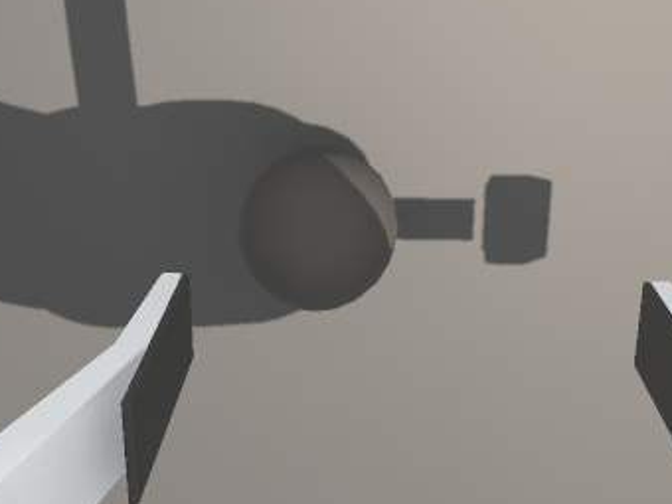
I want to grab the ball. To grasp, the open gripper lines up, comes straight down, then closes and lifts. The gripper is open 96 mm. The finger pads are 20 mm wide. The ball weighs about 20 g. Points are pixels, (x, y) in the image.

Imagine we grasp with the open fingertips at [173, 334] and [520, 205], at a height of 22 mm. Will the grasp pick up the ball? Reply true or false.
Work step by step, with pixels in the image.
Way in: clear.
The fingers overlap it by 18 mm from their tips.
Width at the pads: 38 mm
Once gripped, the pads press on it about 15° from head-on.
Weight: about 20 g
Center of mass: [318, 225], 11 mm horizontally from the middle of where it's gripped
The pads can hold that.
Answer: true
